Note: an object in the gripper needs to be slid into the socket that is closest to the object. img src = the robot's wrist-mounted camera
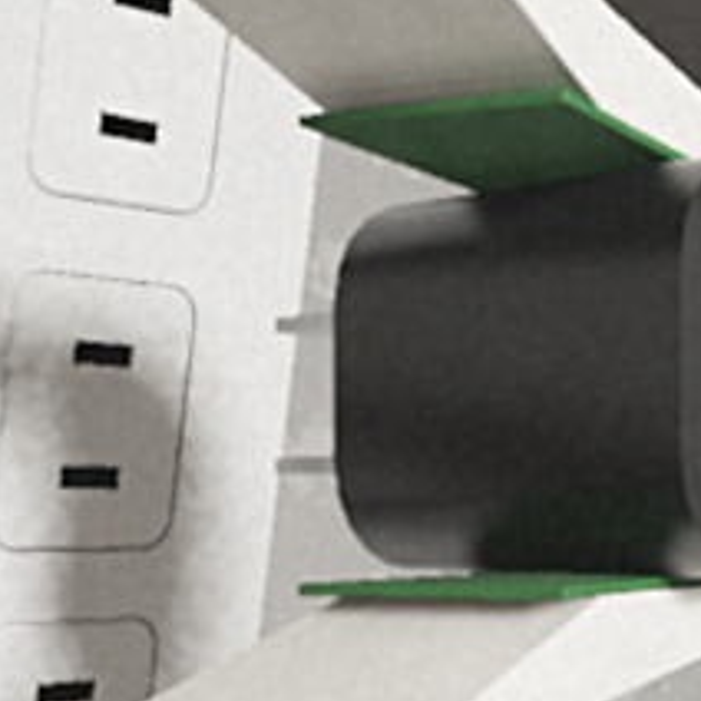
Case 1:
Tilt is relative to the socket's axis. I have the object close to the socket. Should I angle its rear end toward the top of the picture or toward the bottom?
Bottom
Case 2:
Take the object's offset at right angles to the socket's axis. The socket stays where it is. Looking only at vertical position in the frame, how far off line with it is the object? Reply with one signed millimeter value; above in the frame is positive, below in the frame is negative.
+6 mm
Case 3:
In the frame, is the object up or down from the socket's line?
It's up from the line in the frame.
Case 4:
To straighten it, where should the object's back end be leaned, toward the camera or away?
It should be leaned away from the camera.
